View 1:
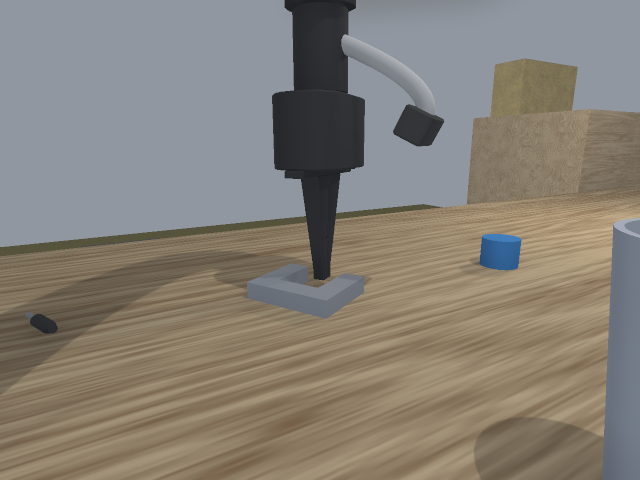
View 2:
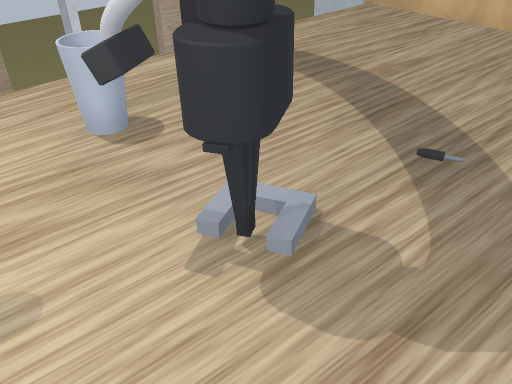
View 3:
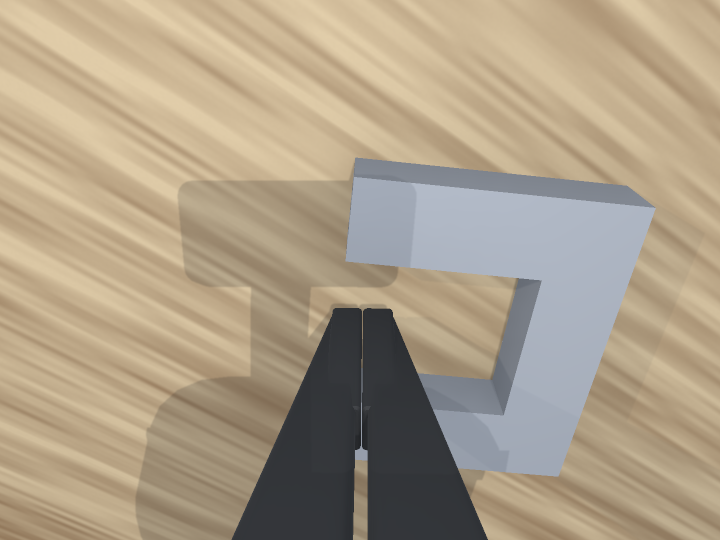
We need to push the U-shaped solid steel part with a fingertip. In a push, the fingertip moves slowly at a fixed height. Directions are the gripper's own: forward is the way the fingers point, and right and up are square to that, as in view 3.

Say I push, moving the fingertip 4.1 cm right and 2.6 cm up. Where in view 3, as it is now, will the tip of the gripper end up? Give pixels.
[538, 232]

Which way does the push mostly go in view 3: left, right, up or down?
right

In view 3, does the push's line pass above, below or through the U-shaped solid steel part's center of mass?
Above it

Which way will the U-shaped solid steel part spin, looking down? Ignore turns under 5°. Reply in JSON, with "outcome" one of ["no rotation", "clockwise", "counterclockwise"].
{"outcome": "clockwise"}

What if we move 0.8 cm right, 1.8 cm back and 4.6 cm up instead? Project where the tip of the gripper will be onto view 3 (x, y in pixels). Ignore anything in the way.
[406, 172]
